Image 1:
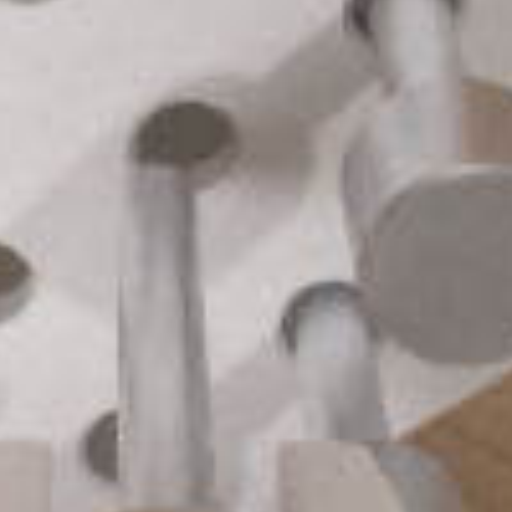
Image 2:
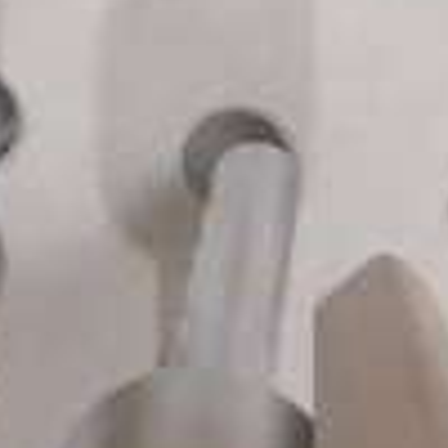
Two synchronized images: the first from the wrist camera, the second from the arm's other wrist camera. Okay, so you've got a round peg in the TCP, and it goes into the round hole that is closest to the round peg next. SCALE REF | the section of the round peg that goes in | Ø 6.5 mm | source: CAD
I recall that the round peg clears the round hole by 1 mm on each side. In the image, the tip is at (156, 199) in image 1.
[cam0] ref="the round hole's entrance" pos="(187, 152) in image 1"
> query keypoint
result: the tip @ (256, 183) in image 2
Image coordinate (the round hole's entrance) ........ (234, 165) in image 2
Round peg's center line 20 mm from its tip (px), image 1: (161, 336)
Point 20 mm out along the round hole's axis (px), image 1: (197, 276)
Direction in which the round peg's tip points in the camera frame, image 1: [0.01, -0.60, 0.80]
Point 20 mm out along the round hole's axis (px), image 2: (216, 265)
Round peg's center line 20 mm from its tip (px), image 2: (238, 284)
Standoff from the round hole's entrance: 8 mm
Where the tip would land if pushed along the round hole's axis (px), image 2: (262, 144)
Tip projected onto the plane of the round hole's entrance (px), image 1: (153, 150)
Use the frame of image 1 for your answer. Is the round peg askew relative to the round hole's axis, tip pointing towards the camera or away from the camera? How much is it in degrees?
1 degree towards
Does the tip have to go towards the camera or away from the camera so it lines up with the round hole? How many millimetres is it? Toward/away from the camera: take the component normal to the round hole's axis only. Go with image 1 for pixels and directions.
0 mm
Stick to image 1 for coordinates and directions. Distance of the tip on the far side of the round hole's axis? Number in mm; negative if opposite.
0
